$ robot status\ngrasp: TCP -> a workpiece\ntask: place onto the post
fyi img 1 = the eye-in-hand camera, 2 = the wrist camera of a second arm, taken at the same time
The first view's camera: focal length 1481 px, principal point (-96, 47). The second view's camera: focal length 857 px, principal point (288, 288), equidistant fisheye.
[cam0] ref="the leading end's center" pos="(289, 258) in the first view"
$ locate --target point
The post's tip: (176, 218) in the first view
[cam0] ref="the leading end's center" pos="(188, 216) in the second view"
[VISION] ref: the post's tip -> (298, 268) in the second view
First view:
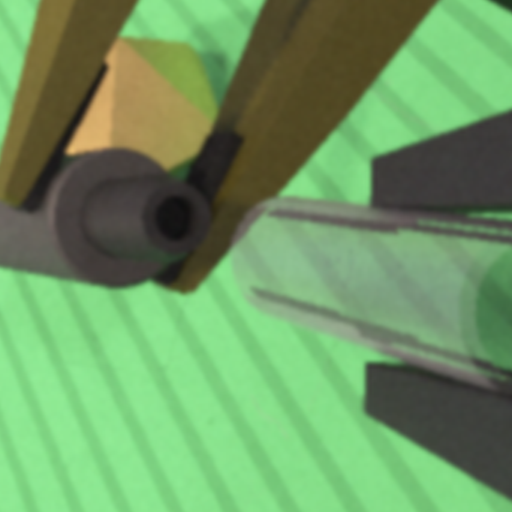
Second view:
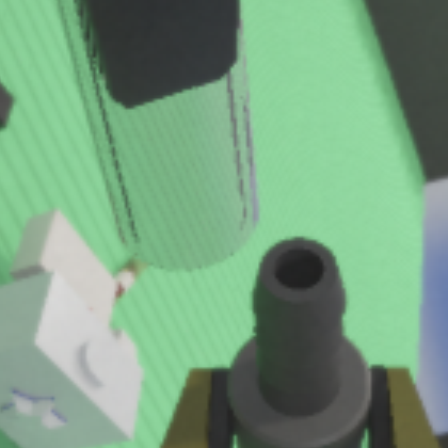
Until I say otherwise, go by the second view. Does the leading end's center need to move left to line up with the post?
no
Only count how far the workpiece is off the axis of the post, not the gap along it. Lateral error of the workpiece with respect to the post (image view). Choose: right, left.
Left
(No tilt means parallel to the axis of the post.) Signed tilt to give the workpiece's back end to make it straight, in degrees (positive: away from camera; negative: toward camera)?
-3°
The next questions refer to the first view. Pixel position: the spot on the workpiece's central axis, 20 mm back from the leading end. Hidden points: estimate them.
(379, 277)
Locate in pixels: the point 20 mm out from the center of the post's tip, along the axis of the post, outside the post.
(245, 219)
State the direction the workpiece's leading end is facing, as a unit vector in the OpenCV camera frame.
[-0.13, 0.06, 0.99]
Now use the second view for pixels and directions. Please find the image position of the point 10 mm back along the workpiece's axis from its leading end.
(172, 130)
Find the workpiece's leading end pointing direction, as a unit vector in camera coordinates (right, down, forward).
[0.04, 0.60, 0.80]
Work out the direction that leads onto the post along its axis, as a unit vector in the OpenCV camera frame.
[0.01, 0.56, 0.83]
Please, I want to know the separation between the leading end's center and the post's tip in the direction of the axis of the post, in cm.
0.87
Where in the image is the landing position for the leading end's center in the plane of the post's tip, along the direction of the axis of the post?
(198, 274)
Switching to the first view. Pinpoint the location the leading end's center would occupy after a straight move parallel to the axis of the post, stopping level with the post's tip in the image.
(257, 255)
